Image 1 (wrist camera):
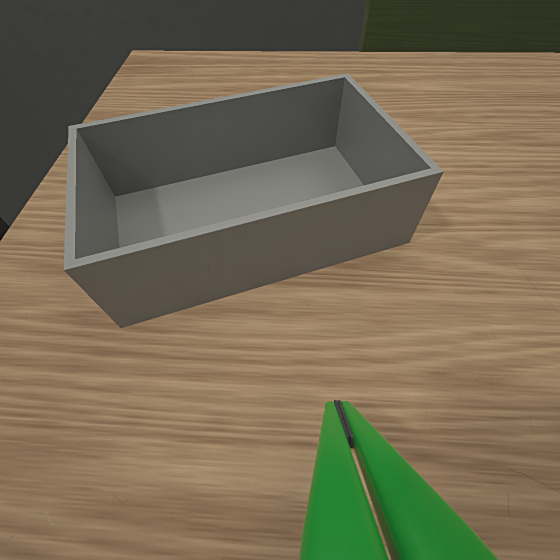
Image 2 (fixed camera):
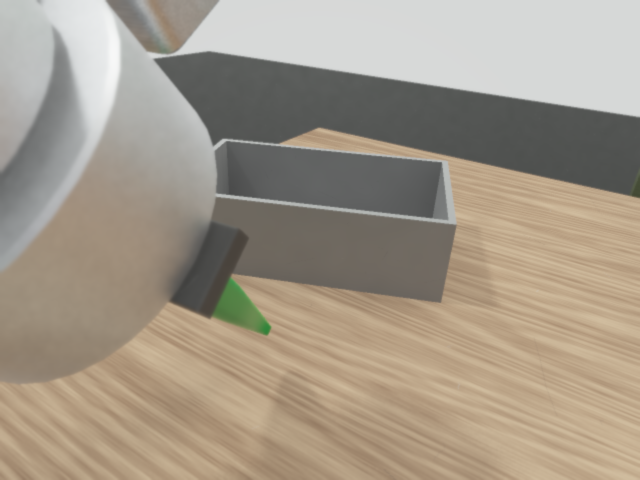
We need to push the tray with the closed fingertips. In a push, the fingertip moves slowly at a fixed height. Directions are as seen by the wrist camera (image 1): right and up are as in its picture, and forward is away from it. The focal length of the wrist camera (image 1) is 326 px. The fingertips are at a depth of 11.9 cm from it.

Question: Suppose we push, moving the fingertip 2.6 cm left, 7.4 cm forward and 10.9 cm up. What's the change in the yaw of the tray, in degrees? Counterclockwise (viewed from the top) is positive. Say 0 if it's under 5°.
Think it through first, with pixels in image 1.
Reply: The push goes from (337, 405) to (270, 172).
In image 1, it goes mostly up.
The center of mass is at (247, 196). Projected to the push's height, it's at (246, 188).
The push's line passes right of the center of mass.
Pushing up, right of the center of mass, turns it counterclockwise.
Answer: 19

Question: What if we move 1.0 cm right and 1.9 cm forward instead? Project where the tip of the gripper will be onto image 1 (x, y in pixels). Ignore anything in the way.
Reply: (352, 388)

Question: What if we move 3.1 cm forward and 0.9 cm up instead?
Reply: (325, 359)
